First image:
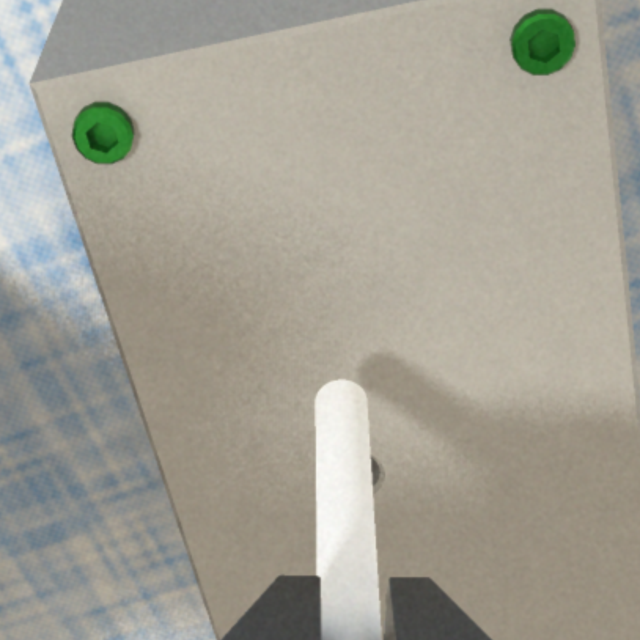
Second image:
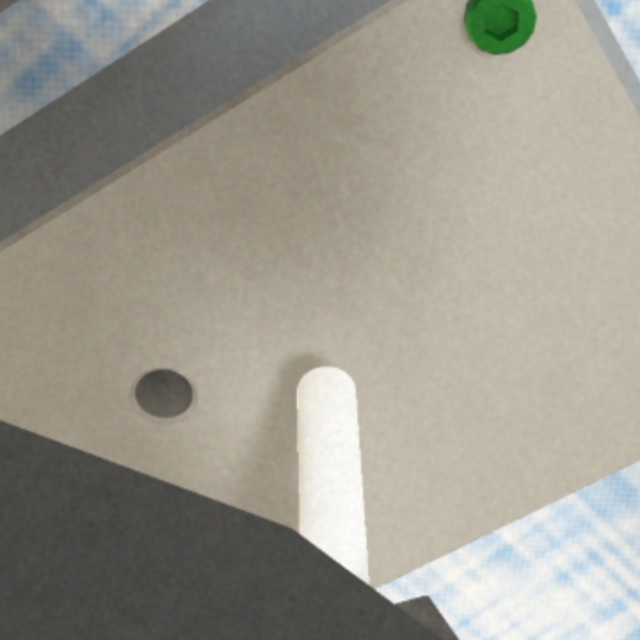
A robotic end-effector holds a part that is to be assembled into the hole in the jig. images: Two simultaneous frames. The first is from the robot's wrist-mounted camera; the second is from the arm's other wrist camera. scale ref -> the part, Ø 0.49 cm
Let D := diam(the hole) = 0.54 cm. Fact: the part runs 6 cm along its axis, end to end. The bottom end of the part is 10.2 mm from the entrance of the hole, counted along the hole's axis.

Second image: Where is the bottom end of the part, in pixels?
(326, 389)
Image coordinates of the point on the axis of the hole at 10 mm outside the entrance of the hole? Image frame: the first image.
(357, 533)
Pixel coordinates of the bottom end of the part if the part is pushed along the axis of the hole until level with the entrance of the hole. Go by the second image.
(323, 326)
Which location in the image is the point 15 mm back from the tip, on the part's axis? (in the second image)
(330, 495)
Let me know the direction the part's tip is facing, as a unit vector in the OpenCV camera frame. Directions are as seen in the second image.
[0.00, -0.61, 0.80]
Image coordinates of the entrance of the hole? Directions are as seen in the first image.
(355, 475)
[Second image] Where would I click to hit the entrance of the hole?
(163, 397)
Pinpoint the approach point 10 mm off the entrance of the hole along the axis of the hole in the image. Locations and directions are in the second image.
(157, 460)
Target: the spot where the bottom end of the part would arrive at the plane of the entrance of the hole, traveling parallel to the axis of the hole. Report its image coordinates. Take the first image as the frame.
(339, 344)
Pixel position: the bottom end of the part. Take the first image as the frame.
(341, 399)
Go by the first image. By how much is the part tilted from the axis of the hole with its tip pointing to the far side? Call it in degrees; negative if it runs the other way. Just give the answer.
0
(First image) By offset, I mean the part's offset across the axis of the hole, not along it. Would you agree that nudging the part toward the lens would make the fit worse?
Yes
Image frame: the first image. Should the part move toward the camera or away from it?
away
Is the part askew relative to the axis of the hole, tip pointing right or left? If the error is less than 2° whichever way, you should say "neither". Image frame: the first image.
neither
